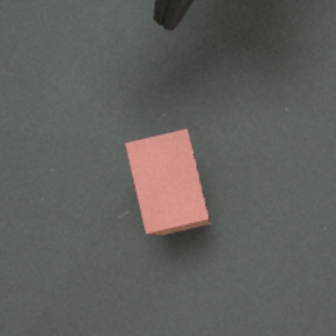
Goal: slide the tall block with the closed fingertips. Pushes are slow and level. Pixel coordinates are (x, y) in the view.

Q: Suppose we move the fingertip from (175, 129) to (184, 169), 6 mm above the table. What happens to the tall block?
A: It slides, and turns clockwise by about 15° (seen from above).

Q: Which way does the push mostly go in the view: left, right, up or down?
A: down
